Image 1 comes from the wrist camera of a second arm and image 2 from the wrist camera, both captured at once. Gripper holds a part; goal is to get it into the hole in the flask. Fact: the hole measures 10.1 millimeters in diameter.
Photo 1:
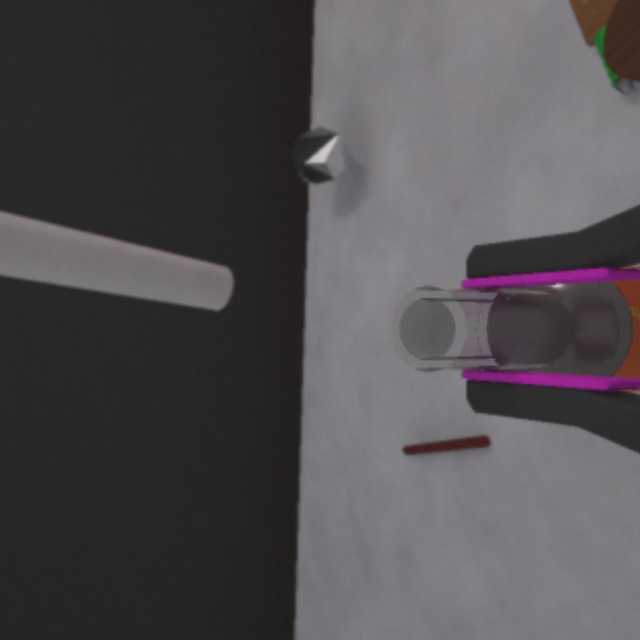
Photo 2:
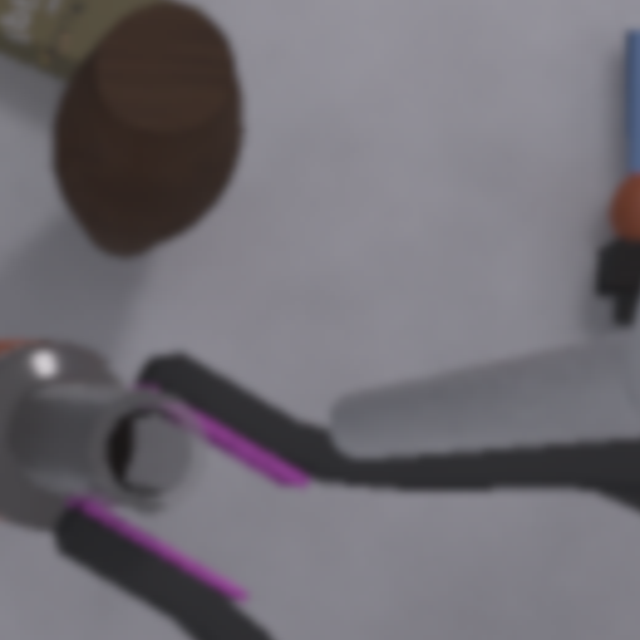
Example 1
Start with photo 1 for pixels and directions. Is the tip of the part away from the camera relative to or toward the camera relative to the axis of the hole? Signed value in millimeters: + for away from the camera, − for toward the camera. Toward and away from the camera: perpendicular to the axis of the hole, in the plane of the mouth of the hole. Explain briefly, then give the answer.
Photo 1: tip at (219, 288), hole at (426, 329)
Photo 2: tip at (359, 424), hole at (148, 451)
Let g be the gap along the axis, d the offset away from photo 1's camera, and s the offset downward in photo 1
s ≈ -5.5 mm
In photo 1 it looks 24.9 mm out along the axis: 0.62 g + 0.79 d + 0.03 s = 24.9
In photo 2 it looks 17.4 mm out along the axis: 0.4 g - 0.84 d - 0.37 s = 17.4
Solving: g = 39.7 mm, d = 0.6 mm
Answer: 0.6
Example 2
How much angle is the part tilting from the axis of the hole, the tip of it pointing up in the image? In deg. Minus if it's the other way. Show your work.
Tip at (219, 288)
20 mm back along its center line: (85, 260)
If it were straight, that would be at (84, 284)
The difference has a component of 23.3 px up in the image
At about 8.11 px/mm, that's 23.3 / 8.11 = 2.9 mm
Its back end leans asin(2.9 / 20) = 8° that way, so its tip points down in the image
Answer: -8
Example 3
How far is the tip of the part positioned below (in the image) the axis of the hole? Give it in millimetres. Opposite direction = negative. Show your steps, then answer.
Tip at (219, 288), hole at (426, 329)
Gap along the axis ≈ 39.9 mm
Pushed straight in, it lands at (424, 294)
Its miss has a component of 34.3 px up in the image
Scale that way ≈ 6.2 px/mm
Offset = 34.3 / 6.2 = 5.5 mm
Answer: -5.5
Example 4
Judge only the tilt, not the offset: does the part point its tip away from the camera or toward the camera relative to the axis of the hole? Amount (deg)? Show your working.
If it were straight, the part would be seen about 55° from end-on
It's seen about 57° from end-on
Its back end leans 57 - 55 = 2° away from the camera, so its tip points toward the camera
Answer: 2° toward
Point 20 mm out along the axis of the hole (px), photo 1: (332, 329)
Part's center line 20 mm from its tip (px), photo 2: (508, 402)
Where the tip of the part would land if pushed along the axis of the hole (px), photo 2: (170, 407)
